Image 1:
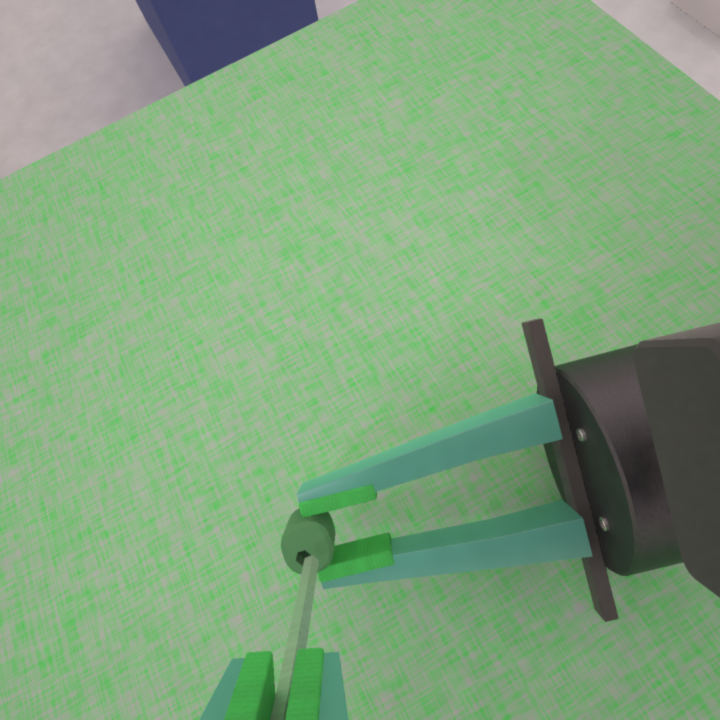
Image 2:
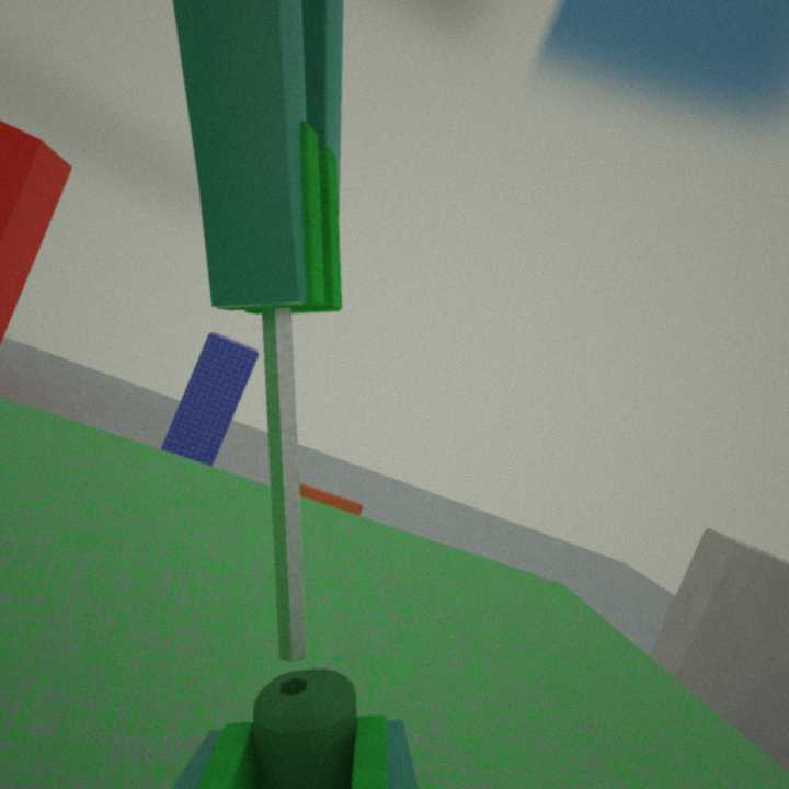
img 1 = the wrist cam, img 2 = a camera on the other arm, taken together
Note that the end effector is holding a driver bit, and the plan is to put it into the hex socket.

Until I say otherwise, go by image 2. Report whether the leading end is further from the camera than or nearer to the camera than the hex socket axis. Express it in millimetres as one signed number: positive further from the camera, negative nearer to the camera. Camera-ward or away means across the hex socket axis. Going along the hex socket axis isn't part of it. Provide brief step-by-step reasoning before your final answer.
Image 2: leading end at [293, 655], hex socket at [293, 686]
Image 1: leading end at [311, 562], hex socket at [303, 557]
Let g be the gap along the axis, d the offset away from image 2's camera, and s the offset to the right in image 2
s ≈ 0.4 mm
In image 2 it looks 5.5 mm out along the axis: 0.86 g + 0.51 d = 5.5
In image 1 it looks 3.1 mm across the axis (right is positive): -0.77 d - 0.63 s = 3.1
Solving: g = 9.0 mm, d = -4.4 mm
=> -4.4
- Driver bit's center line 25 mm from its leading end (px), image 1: [304, 597]
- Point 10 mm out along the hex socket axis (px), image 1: [300, 570]
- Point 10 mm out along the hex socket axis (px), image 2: [290, 639]
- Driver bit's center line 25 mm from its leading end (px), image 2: [287, 531]
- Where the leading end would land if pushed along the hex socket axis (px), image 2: [295, 698]
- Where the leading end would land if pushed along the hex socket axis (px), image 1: [313, 552]
